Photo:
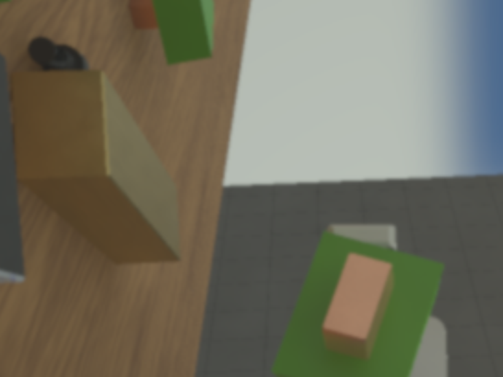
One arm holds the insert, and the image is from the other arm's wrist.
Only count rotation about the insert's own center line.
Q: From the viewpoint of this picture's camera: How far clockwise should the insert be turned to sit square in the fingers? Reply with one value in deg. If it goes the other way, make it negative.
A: -18
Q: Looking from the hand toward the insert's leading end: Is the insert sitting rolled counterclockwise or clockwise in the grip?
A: Counterclockwise
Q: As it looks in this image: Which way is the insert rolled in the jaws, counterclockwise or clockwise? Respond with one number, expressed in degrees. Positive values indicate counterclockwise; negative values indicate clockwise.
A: -18
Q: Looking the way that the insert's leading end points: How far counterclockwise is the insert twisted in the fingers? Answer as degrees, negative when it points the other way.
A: 18
